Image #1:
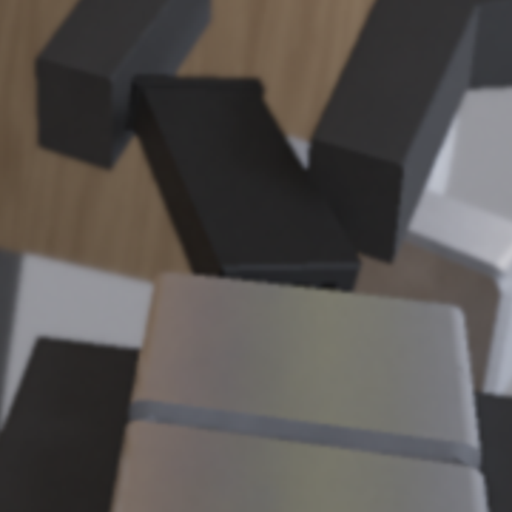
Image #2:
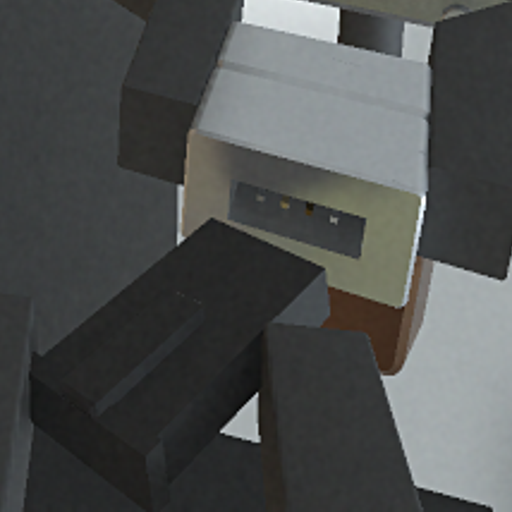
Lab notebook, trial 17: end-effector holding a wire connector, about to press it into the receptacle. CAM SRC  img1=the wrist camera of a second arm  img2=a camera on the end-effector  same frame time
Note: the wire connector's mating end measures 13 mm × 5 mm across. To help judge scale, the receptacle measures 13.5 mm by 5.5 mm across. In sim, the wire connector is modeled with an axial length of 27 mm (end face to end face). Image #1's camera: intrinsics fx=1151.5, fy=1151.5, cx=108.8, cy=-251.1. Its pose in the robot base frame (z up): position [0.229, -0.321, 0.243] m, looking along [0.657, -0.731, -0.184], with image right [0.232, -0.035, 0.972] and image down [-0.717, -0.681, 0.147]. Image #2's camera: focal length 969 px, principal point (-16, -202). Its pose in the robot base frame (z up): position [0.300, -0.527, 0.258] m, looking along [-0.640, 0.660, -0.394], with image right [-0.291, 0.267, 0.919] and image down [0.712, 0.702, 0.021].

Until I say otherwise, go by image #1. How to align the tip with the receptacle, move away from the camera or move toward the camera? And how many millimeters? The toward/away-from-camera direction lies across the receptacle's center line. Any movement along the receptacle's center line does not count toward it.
Away, 1 mm
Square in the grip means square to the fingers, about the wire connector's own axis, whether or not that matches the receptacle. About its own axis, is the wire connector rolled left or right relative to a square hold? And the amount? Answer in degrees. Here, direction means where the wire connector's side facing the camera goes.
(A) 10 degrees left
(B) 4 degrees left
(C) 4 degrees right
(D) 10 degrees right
D
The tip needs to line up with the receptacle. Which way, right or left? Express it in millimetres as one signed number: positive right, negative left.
1
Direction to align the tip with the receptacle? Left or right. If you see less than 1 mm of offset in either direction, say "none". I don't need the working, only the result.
Right
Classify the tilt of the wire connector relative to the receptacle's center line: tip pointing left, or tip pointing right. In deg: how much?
Right, 24 degrees
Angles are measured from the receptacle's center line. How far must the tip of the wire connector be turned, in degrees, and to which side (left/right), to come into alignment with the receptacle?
24 degrees, left
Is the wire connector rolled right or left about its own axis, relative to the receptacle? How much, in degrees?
Right, 13 degrees
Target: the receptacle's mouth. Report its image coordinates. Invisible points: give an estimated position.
(302, 359)
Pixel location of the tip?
(287, 291)
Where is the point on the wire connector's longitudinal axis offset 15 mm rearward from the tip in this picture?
(228, 173)
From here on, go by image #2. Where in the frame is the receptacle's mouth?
(294, 219)
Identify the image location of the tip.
(269, 262)
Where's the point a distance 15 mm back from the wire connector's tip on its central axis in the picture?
(174, 350)
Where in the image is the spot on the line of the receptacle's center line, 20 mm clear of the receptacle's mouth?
(260, 378)
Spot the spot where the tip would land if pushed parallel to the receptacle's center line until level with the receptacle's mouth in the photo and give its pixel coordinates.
(279, 219)
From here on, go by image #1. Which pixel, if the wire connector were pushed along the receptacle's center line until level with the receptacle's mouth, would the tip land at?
(284, 352)
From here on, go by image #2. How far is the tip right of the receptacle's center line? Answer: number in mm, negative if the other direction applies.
-1
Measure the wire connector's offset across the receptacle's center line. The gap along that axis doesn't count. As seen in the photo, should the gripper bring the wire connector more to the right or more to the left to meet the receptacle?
It should bring it more to the right.
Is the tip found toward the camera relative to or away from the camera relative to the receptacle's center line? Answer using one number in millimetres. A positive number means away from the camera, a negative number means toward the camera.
1
